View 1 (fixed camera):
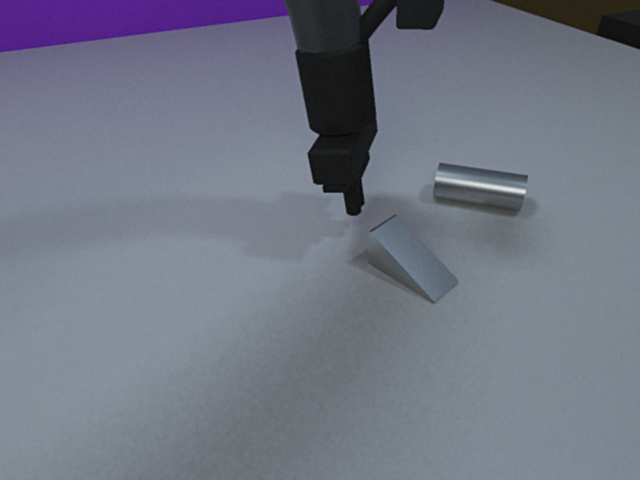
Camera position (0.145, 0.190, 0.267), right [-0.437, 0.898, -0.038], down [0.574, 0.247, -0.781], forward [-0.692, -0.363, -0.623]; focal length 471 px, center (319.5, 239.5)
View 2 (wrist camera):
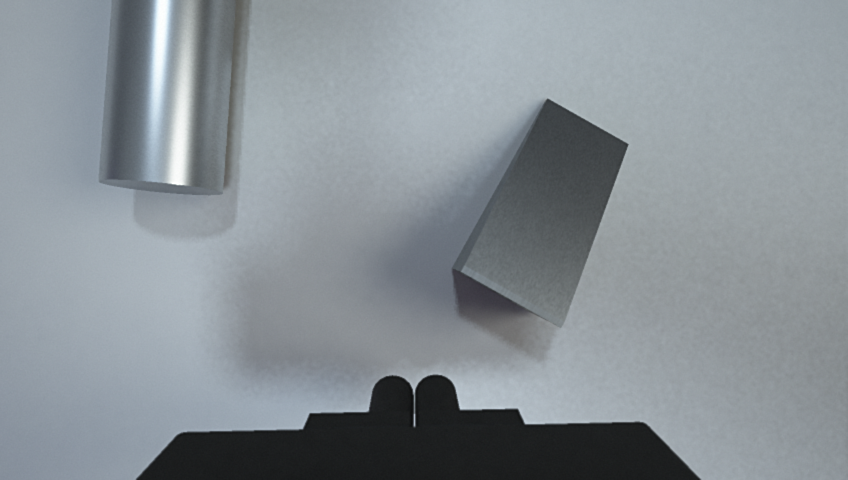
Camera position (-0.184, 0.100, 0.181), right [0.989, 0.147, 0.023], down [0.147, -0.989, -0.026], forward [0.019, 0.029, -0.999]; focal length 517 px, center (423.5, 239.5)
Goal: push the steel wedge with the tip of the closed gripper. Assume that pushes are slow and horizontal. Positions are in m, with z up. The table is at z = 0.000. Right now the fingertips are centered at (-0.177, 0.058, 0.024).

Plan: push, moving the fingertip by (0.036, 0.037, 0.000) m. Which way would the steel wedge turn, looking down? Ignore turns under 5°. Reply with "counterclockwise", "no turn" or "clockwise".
counterclockwise
